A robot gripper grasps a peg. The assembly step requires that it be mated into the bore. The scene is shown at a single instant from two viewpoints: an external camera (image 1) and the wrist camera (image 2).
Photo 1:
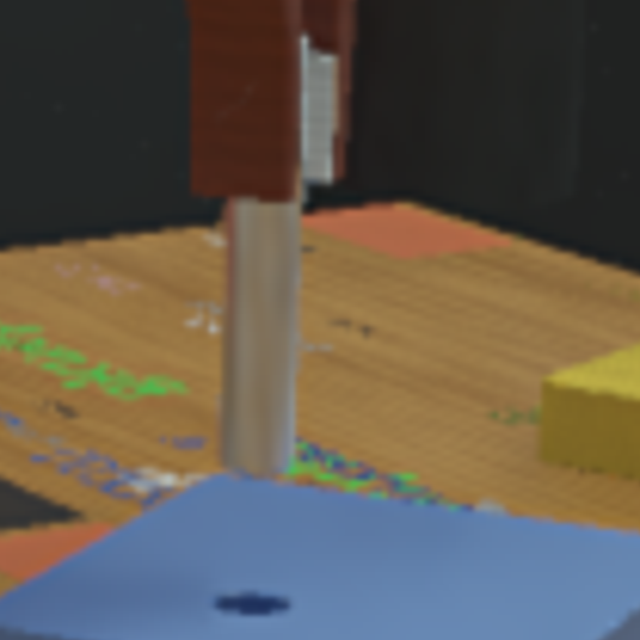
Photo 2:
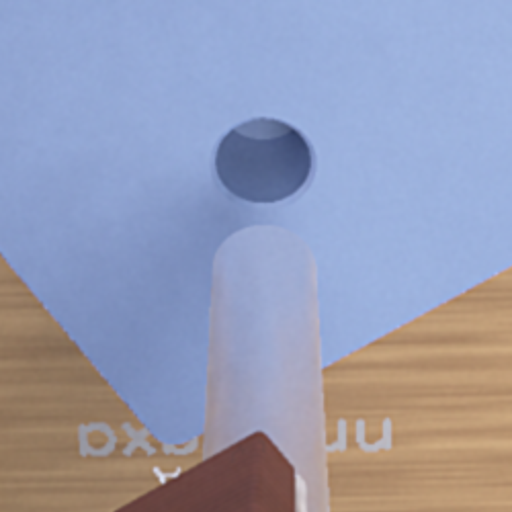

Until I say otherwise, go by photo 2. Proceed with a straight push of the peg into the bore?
Yes. It's lined up and straight, so push it straight in.
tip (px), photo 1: (255, 467)
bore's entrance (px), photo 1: (250, 602)
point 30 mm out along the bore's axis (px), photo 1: (258, 389)
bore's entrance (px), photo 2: (263, 164)
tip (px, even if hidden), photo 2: (264, 265)
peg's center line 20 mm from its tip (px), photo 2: (264, 399)
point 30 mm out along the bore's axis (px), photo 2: (263, 334)
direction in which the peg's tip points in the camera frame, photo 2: [0.00, -0.34, 0.94]
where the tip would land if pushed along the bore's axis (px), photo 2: (263, 164)
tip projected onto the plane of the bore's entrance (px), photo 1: (250, 602)
